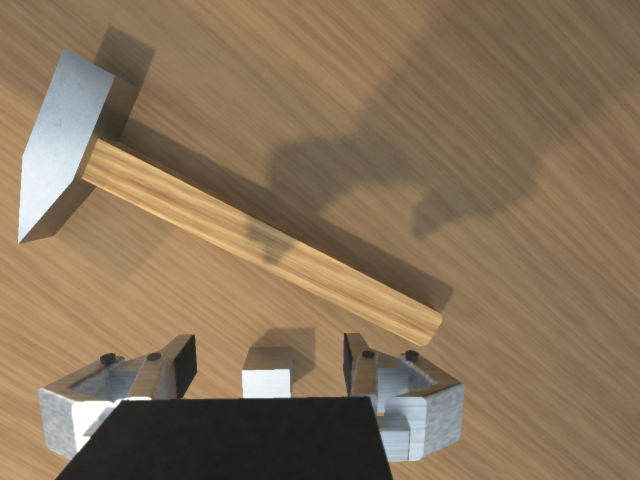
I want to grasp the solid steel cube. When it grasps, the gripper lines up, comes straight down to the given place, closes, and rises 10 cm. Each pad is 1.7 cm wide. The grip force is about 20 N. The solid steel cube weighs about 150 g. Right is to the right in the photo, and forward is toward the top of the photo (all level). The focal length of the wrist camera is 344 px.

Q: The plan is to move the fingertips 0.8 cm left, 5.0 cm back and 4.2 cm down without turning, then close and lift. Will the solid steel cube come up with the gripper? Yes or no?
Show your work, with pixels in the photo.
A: Open fingertips: (211, 399) and (320, 397)
Their height above the table: 3.1 cm
Way in: clear.
Between the pads: nothing. They close 0.4 cm short of it.
Answer: No

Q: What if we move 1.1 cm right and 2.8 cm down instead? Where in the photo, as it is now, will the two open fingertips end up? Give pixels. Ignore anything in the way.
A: (237, 324) and (360, 323)

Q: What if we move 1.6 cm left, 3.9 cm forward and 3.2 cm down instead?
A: (178, 243) and (304, 244)

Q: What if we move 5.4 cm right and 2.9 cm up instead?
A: (335, 395) and (514, 392)

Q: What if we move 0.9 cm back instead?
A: (197, 373) and (343, 371)

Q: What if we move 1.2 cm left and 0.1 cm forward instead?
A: (165, 350) and (313, 349)

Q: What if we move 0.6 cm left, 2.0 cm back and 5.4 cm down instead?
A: (217, 338) and (322, 337)
